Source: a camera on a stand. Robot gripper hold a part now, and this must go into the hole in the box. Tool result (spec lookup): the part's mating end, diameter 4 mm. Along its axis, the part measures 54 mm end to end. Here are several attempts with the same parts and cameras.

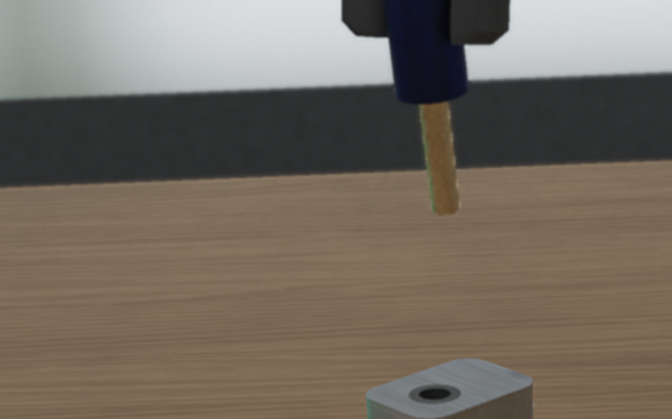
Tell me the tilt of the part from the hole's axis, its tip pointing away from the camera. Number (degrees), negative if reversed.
7

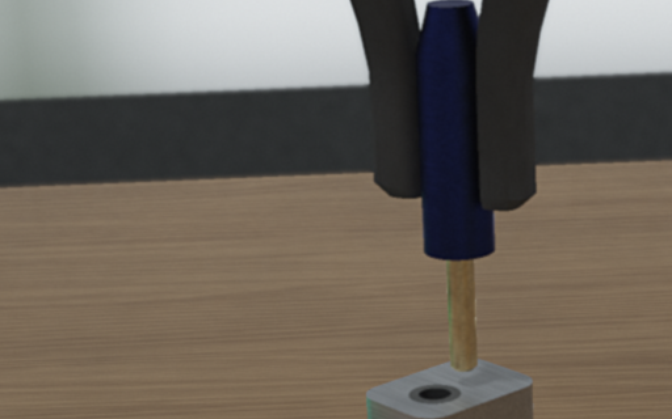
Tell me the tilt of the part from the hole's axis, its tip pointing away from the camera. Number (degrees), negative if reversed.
0

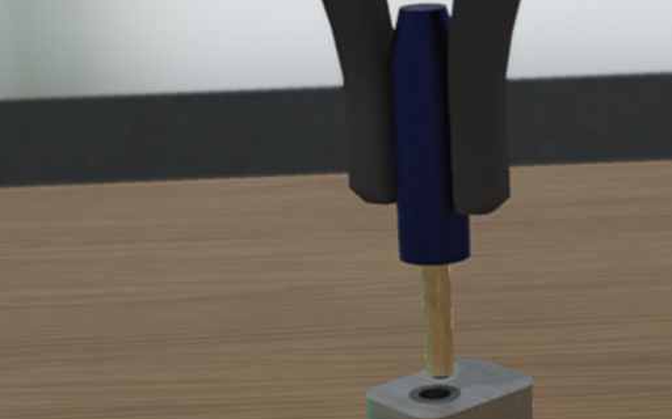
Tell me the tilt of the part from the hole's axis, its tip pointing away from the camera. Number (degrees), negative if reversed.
-1

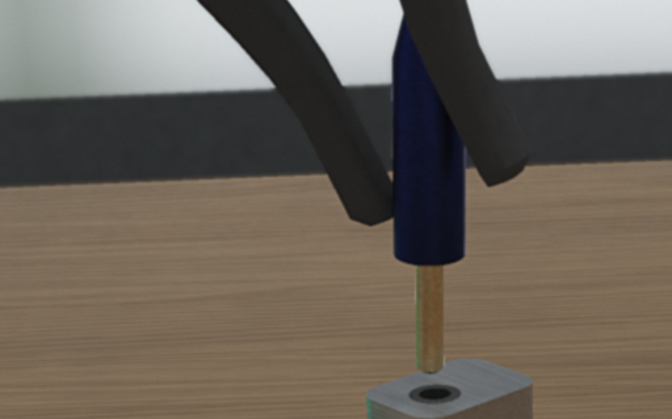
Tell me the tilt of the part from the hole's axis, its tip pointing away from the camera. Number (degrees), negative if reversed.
4

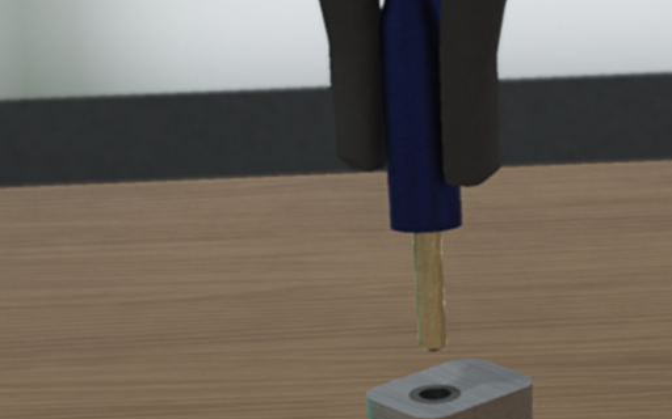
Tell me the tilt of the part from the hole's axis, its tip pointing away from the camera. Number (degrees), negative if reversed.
-5

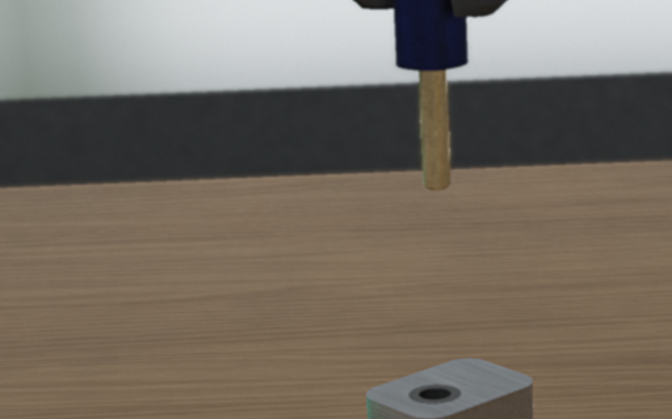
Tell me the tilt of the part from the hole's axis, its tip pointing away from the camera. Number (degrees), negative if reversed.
0

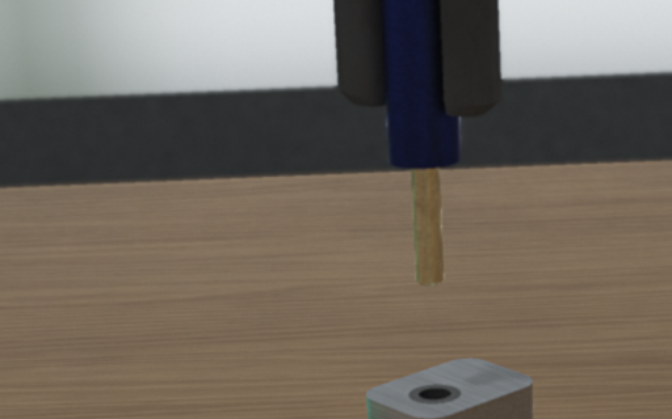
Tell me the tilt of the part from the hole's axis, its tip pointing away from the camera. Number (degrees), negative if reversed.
0

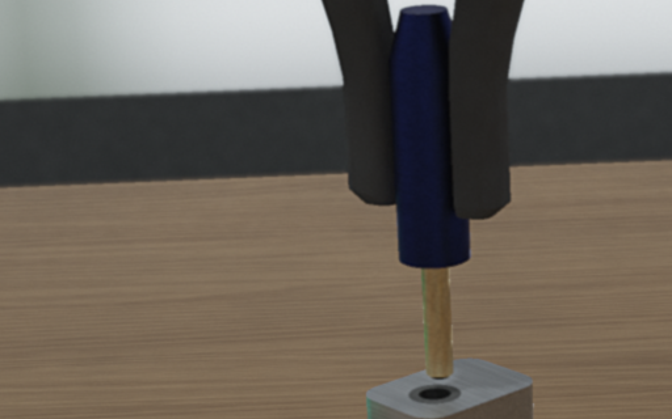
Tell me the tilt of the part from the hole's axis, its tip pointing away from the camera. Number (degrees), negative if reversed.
1
